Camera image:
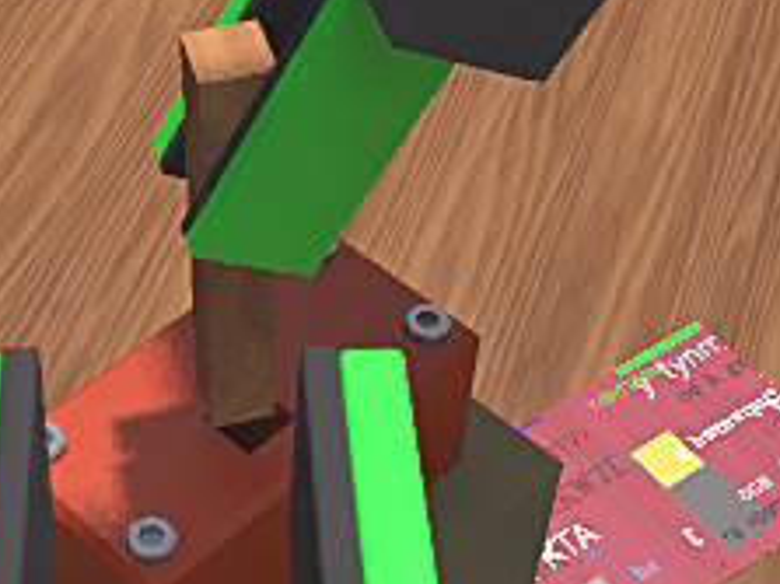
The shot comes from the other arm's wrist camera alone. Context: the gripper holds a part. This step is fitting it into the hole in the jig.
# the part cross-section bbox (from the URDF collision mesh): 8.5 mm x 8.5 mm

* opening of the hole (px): (249, 417)
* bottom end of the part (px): (234, 397)
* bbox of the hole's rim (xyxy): [203, 381, 295, 453]
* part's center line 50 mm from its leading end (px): (229, 109)
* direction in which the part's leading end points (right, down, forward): [0.06, 0.64, 0.77]
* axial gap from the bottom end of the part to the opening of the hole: 7.9 mm
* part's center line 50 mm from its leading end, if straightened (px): (229, 109)
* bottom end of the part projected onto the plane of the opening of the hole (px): (235, 433)
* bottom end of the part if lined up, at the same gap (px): (249, 380)

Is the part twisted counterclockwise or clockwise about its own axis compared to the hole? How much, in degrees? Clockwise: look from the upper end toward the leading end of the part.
clockwise, 29.2 degrees

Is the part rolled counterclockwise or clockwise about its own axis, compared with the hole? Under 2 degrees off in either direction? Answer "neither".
clockwise

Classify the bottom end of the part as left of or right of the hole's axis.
left

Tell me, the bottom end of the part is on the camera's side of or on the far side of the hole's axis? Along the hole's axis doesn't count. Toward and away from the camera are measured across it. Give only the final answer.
camera's side

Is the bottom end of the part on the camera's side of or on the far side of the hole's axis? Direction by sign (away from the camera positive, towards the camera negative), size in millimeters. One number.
-2.8

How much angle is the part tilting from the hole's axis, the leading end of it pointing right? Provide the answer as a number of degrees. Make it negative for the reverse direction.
0.0

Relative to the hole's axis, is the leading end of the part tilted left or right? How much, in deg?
0.0 degrees
